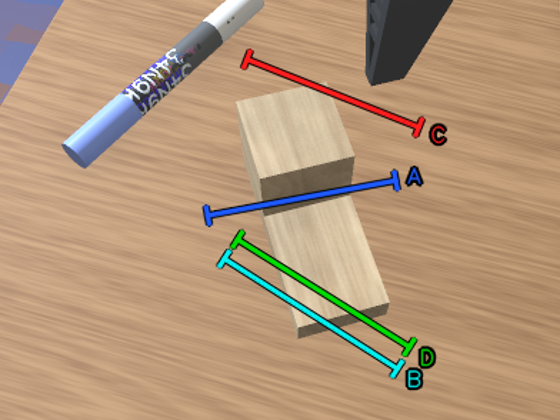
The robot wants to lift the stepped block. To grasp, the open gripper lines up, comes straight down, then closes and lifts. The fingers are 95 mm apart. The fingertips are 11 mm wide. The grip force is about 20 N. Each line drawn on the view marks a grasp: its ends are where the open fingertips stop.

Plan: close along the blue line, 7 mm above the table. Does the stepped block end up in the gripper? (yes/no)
yes
